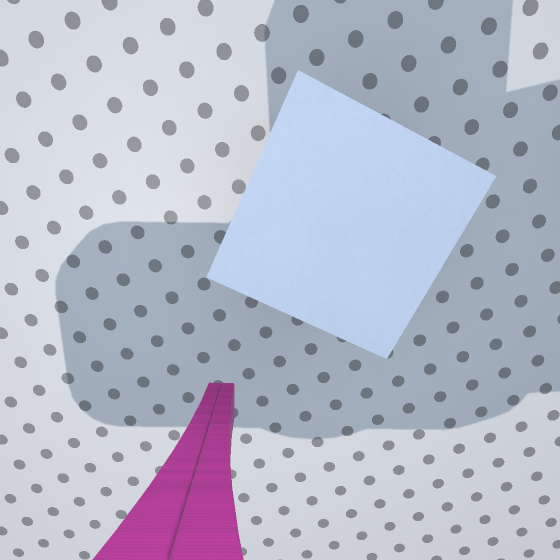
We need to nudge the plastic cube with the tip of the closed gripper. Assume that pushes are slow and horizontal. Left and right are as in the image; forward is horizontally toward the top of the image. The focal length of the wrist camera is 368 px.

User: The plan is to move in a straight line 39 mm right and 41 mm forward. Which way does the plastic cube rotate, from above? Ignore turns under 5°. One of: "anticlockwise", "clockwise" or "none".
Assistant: anticlockwise

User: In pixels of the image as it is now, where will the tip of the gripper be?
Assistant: [382, 239]
